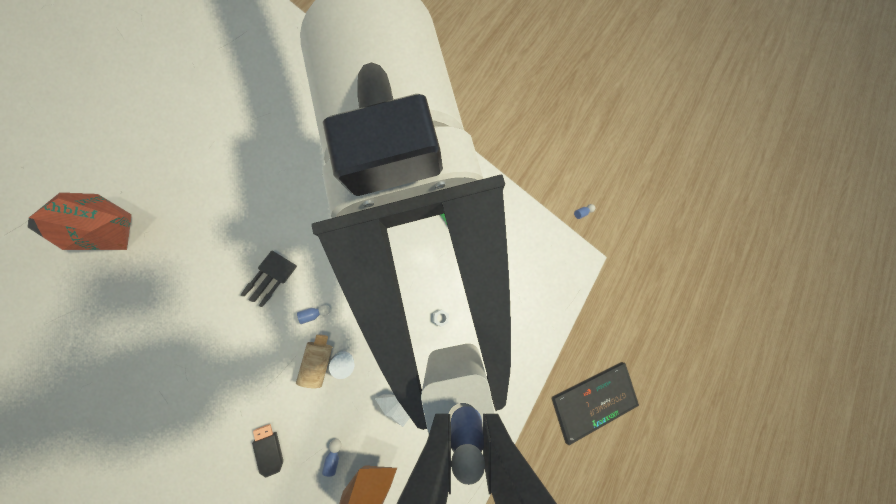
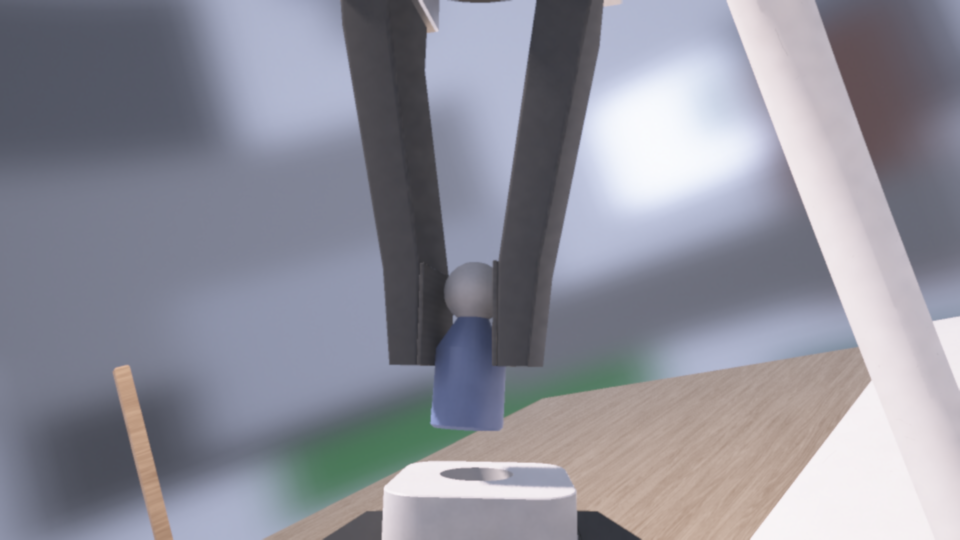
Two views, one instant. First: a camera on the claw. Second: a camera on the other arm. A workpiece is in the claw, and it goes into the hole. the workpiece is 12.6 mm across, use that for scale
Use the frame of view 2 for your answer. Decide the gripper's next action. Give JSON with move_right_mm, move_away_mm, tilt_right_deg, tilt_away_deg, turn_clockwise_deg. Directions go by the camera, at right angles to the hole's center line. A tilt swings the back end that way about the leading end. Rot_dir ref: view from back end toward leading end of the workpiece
{"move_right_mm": 1.8, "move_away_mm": 2.8, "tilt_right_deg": -3, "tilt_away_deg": -3, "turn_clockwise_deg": 0}

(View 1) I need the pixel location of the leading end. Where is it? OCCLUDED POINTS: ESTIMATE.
(466, 420)

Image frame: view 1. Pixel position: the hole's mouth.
(463, 417)

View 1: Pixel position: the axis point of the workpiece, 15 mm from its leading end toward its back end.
(467, 445)

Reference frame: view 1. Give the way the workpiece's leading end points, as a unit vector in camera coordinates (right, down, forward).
[0.04, -0.08, 1.00]

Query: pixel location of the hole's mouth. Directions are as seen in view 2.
(476, 473)

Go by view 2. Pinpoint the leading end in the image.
(466, 428)

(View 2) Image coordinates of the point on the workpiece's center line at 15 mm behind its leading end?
(471, 342)

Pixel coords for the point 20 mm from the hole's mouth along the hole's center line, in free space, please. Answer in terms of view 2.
(477, 358)

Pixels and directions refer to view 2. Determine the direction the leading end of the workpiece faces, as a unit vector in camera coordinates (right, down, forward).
[-0.06, 0.97, -0.23]

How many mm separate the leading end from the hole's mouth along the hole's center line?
8.0 mm

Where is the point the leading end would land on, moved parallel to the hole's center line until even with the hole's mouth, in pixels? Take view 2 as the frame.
(466, 476)

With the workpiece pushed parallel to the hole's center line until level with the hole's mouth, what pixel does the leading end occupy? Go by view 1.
(465, 410)

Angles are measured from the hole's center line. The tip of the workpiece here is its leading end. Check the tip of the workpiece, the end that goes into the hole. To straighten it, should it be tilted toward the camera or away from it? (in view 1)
Away from it

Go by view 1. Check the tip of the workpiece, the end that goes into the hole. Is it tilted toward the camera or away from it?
Toward the camera
